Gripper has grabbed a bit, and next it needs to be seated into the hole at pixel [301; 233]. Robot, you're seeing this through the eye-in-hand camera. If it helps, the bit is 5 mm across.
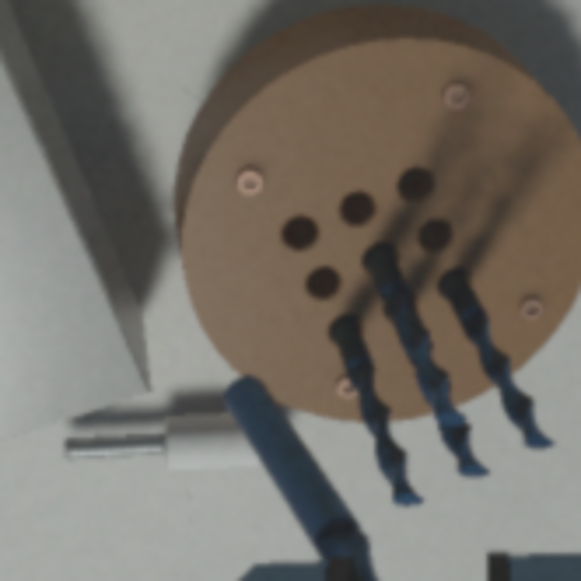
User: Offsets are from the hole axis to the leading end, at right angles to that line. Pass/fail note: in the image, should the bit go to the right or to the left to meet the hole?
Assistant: To the right
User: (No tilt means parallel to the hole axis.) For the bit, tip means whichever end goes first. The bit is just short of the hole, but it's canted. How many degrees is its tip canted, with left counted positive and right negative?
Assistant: +11°
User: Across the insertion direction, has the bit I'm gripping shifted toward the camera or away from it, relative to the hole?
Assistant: It has shifted toward the camera.
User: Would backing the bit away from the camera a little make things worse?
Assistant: No
